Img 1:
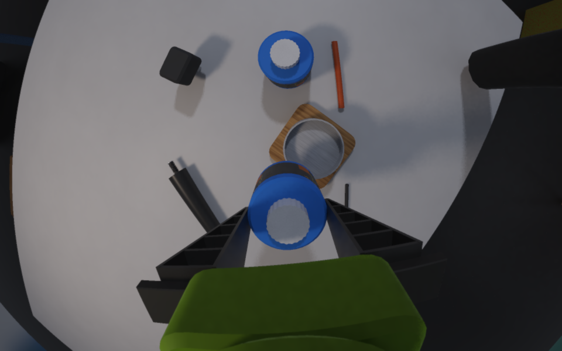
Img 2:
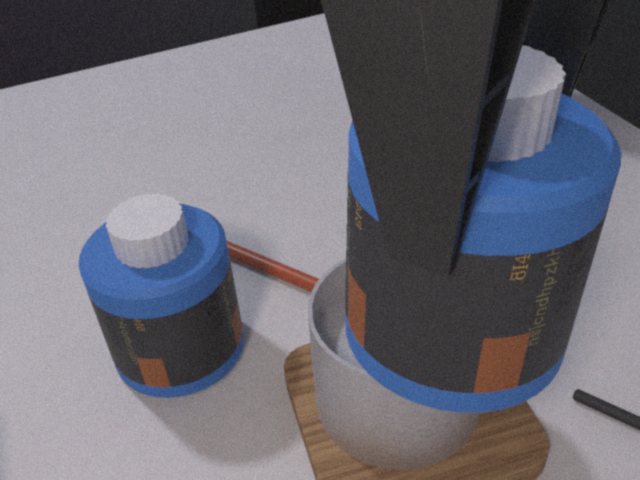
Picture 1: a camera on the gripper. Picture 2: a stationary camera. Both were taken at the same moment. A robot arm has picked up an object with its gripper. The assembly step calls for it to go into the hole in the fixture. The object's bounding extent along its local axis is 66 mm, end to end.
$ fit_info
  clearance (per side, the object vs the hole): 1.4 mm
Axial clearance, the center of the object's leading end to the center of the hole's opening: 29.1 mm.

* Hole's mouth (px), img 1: (313, 149)
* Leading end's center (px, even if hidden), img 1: (286, 190)
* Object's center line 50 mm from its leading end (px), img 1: (287, 214)
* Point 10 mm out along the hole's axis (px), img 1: (314, 151)
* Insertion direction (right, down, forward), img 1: [0.08, -0.25, 0.96]
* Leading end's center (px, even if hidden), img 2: (452, 332)
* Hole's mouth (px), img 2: (399, 306)
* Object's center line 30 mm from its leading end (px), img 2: (467, 230)
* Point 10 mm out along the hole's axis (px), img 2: (400, 282)
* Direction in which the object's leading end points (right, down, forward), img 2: [0.01, 0.79, 0.61]
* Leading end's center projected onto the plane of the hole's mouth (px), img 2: (444, 407)
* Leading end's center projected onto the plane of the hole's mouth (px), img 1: (287, 181)

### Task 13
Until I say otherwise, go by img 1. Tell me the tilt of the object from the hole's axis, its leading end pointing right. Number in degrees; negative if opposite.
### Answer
-4

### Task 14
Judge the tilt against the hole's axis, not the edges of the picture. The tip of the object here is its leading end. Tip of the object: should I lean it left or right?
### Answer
Right.

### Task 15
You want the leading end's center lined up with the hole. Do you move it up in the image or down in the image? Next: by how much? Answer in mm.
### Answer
Up, 30 mm

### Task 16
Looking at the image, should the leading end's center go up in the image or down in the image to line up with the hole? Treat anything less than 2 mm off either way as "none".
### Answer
Up

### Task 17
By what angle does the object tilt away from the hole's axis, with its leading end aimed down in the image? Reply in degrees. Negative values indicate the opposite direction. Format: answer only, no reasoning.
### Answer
-1

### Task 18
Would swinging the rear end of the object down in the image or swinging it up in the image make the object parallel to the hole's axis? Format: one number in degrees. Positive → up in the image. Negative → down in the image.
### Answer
1
